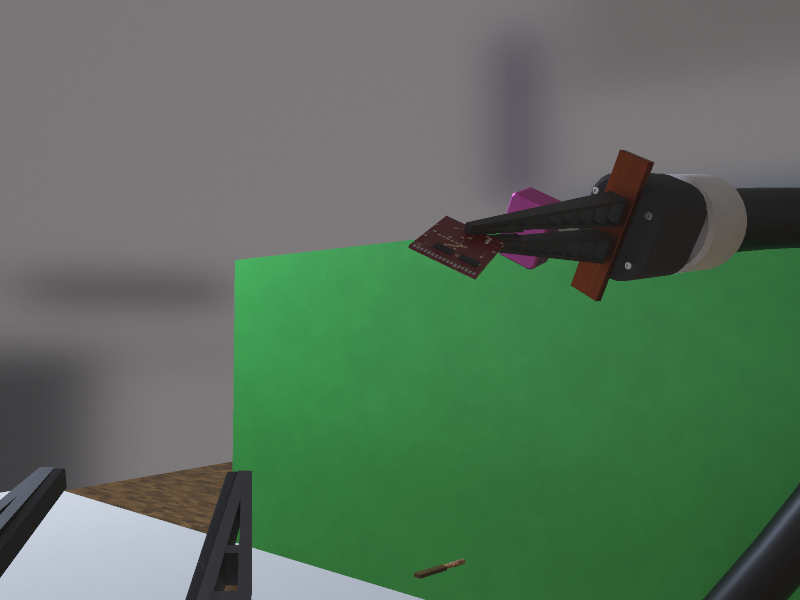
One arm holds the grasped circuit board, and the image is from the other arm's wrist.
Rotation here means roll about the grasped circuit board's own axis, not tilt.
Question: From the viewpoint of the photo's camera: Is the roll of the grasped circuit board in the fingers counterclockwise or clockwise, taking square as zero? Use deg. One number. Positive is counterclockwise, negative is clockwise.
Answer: -6.2
